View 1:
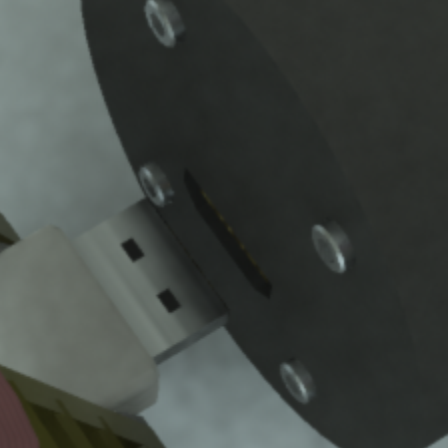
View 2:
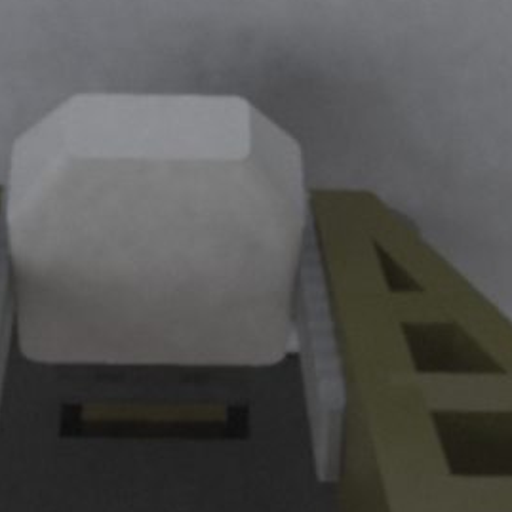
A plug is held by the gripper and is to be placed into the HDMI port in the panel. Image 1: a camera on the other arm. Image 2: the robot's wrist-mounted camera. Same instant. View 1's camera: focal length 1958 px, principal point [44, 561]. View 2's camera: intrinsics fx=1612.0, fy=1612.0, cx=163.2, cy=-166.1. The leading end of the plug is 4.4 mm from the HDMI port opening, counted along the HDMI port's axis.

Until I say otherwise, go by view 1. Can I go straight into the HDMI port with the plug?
Yes. It's lined up and straight, so push it straight in.
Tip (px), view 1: [188, 262]
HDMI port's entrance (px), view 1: [226, 237]
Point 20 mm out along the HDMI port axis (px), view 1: [47, 343]
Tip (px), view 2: [152, 377]
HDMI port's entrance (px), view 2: [154, 407]
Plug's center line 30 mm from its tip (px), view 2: [157, 142]
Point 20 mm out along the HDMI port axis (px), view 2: [157, 268]
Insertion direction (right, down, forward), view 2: [-0.01, 0.72, 0.69]
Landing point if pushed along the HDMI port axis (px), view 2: [152, 405]
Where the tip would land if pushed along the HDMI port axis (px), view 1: [227, 239]
